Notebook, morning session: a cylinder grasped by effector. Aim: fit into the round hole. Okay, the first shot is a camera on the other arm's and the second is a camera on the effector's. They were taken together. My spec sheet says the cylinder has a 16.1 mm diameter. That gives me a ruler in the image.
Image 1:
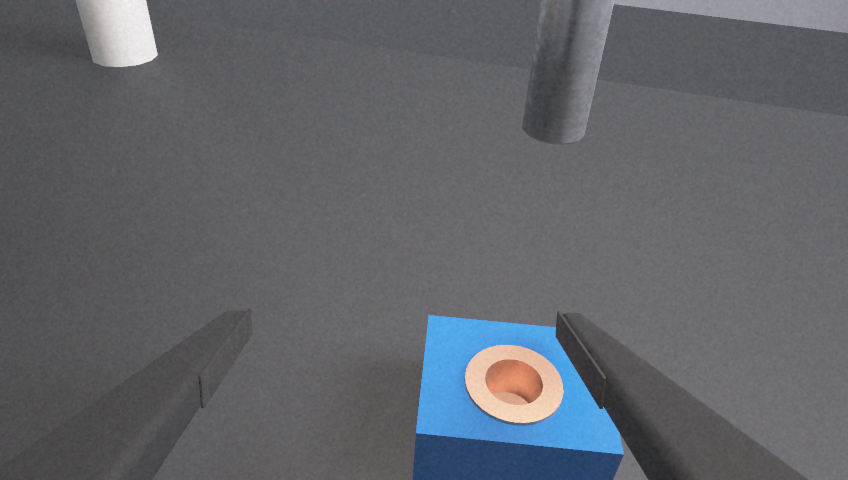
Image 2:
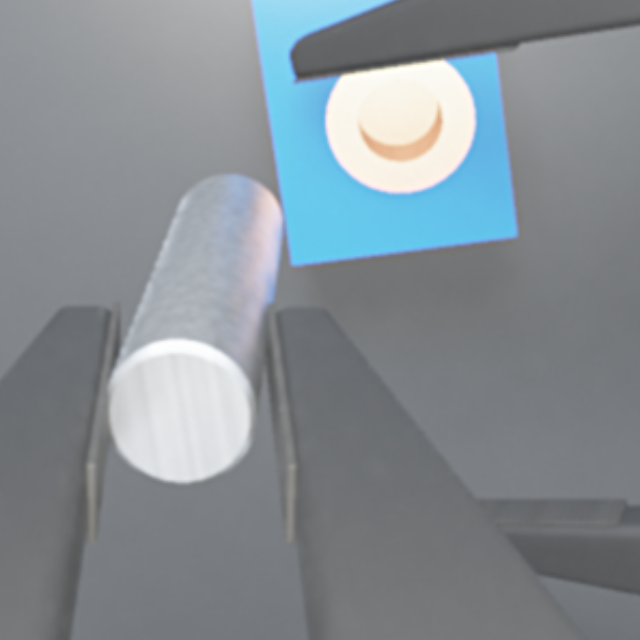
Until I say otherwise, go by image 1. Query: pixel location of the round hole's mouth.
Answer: (513, 381)
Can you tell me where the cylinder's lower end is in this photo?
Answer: (552, 131)
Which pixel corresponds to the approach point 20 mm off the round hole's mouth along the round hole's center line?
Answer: (524, 331)
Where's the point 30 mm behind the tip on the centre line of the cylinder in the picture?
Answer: (575, 12)
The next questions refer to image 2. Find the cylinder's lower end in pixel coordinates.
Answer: (229, 224)
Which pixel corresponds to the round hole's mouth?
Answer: (400, 120)
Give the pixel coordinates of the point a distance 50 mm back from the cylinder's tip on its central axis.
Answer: (197, 349)
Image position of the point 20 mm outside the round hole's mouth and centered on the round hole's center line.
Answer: (406, 144)
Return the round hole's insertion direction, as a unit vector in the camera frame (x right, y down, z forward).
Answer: [0.06, -0.21, 0.98]
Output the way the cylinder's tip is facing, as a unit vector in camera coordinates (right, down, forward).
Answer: [0.07, -0.22, 0.97]
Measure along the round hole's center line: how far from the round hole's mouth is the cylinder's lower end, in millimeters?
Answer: 64.6 mm
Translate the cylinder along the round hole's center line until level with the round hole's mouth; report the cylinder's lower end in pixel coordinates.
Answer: (250, 131)
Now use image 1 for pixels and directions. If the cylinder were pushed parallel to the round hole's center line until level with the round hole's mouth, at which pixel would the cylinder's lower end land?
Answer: (516, 312)
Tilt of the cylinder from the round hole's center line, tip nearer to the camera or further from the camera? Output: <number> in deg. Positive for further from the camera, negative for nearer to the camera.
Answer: -1
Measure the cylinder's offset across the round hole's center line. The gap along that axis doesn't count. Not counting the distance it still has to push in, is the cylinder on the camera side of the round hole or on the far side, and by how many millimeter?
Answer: On the far side, 28.7 mm.
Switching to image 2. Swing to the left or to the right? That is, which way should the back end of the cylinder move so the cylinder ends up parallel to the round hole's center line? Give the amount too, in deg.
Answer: right, 1 deg
